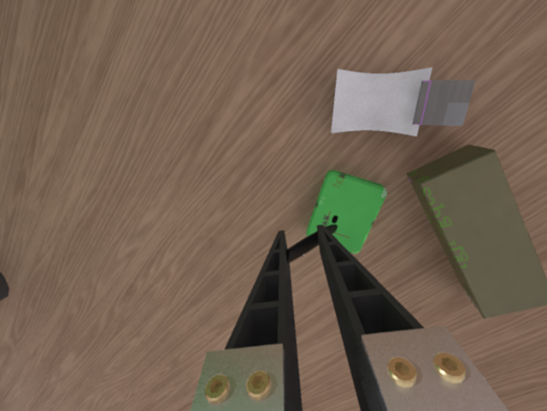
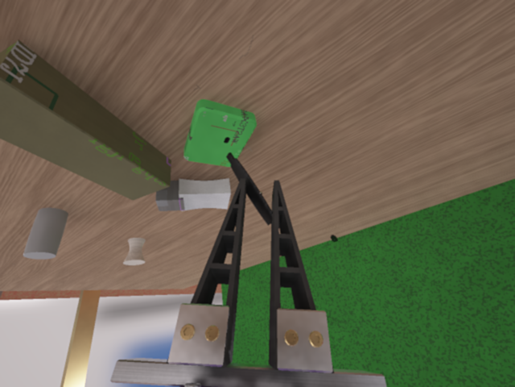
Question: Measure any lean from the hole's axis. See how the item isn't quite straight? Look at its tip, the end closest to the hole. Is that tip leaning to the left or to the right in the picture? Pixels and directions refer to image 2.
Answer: Left

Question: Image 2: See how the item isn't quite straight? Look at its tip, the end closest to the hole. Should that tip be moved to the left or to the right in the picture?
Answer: Right

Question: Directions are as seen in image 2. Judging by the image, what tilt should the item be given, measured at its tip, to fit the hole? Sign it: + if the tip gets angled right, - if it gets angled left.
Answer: 23°

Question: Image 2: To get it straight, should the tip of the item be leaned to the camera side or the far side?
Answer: Lean it 11° to the far side.

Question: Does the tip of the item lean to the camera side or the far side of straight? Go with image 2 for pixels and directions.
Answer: It leans to the camera side, by 11°.

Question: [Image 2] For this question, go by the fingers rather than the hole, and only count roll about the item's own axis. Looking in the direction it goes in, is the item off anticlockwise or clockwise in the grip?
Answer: clockwise

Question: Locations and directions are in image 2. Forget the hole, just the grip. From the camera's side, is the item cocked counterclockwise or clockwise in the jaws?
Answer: clockwise
